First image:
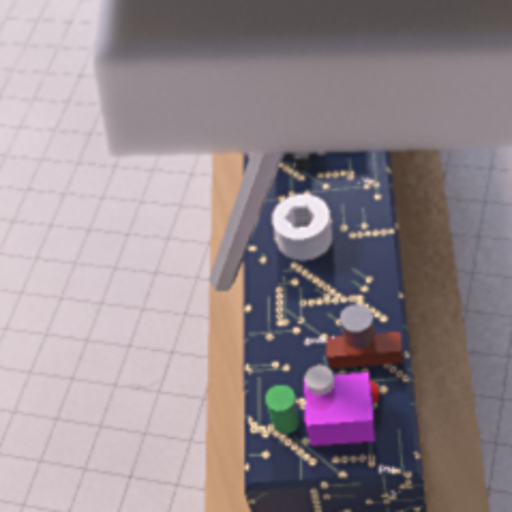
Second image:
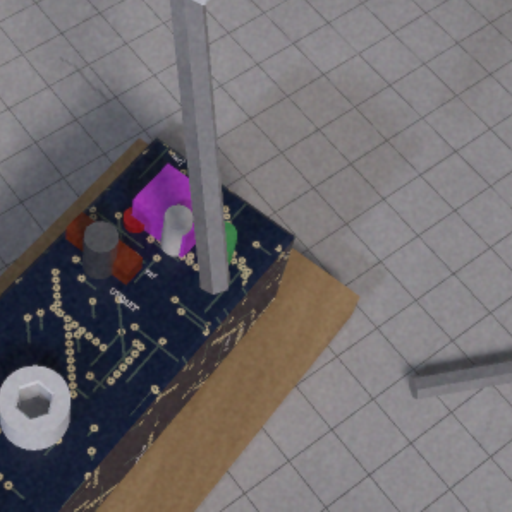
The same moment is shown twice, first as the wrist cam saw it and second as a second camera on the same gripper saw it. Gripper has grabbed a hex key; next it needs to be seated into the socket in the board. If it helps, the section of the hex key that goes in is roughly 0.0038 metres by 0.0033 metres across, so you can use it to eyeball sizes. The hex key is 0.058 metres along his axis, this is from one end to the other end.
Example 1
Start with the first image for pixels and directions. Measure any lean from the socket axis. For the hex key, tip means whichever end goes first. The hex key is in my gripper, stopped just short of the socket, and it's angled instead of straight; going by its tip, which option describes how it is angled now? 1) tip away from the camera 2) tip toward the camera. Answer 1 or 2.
1

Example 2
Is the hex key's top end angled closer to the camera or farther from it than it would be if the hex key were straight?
It's angled closer to the camera.

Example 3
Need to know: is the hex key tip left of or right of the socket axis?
left

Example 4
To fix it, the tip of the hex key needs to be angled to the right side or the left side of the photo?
It needs to be angled to the right side.

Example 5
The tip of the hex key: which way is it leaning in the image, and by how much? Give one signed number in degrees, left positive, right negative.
17°

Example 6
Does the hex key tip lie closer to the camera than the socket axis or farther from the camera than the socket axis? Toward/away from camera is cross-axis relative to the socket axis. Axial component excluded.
closer

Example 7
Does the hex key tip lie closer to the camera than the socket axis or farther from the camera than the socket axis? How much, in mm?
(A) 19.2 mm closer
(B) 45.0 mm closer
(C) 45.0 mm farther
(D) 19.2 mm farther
A
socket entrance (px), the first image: (300, 216)
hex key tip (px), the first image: (221, 281)
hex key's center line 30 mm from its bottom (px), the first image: (262, 166)
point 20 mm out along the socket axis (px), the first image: (284, 130)
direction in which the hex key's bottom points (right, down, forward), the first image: [-0.17, 0.49, 0.86]
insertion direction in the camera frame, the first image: [0.17, 0.61, 0.77]
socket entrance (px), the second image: (34, 399)
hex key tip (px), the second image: (215, 284)
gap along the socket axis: 13.3 mm
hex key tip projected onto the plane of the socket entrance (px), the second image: (204, 330)
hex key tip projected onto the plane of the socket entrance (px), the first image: (236, 333)
